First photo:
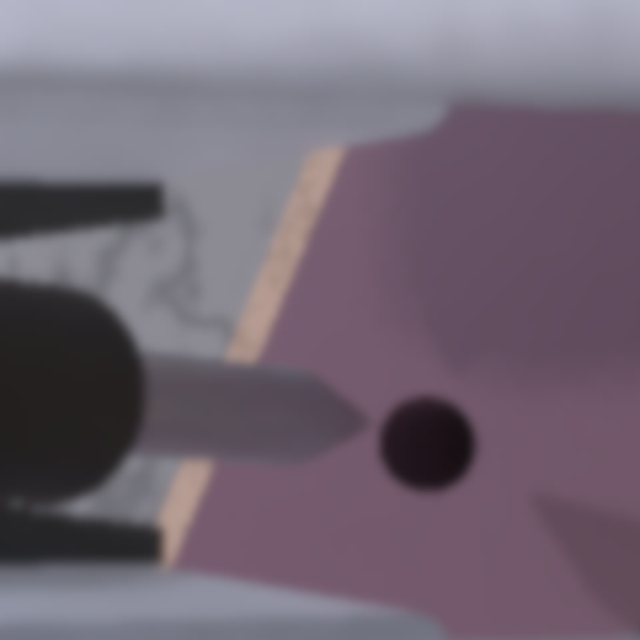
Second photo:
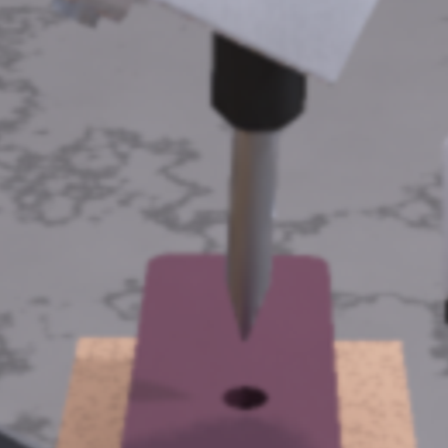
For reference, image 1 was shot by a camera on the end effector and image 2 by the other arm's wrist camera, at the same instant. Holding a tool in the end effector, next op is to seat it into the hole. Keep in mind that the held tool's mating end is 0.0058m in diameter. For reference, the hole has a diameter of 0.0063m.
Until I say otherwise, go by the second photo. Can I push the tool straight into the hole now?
Not yet. Swing the tool's back end 3 degrees left and 2 degrees away from the camera, pivoting on its tip. Shift the tool 1.6 mm away from the camera. Then guide it straight in.
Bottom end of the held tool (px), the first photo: (364, 423)
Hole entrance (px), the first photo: (426, 444)
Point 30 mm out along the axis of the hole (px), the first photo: (175, 454)
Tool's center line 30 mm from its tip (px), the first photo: (73, 397)
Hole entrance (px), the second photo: (245, 397)
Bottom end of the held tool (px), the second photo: (244, 339)
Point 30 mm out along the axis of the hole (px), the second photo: (245, 188)
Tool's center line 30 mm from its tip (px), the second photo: (256, 122)
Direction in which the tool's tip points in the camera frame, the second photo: [-0.07, 0.81, 0.59]
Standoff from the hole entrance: 9.7 mm
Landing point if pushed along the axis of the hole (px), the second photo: (244, 403)
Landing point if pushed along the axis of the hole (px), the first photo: (437, 421)
